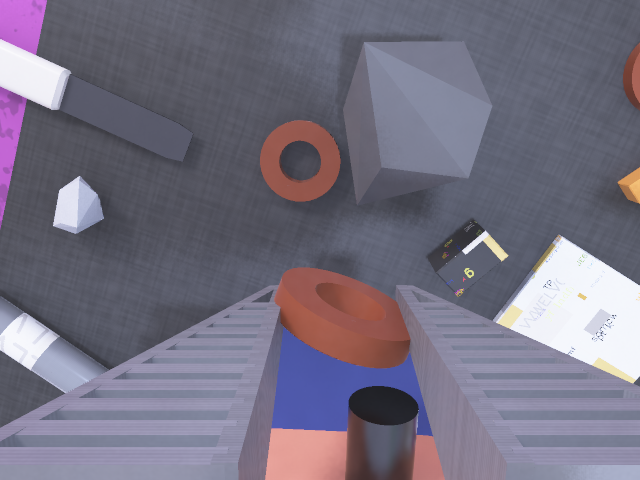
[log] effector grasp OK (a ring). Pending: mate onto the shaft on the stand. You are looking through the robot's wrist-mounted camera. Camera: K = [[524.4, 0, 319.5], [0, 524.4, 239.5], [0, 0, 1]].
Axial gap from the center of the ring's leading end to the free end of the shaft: 21 mm
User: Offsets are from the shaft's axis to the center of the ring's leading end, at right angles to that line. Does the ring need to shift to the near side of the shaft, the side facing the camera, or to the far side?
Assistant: near
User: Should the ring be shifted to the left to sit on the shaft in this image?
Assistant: No
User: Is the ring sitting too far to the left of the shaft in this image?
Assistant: Yes
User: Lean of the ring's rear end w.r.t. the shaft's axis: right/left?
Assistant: Right
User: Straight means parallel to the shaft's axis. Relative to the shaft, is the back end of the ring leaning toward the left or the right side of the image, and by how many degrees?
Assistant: Toward the right side, 19 degrees
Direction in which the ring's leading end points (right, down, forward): [-0.35, 0.90, 0.25]
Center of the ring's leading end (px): [340, 326]
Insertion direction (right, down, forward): [-0.03, 0.96, 0.26]
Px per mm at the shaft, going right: 3.7
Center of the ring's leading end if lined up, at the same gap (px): [388, 333]
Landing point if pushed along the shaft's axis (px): [337, 395]
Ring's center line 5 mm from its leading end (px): [346, 310]
